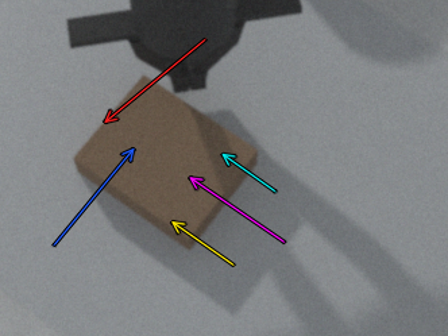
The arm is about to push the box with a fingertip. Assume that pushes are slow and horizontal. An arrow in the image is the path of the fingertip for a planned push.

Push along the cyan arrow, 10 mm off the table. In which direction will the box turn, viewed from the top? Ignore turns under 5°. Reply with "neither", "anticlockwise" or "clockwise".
anticlockwise
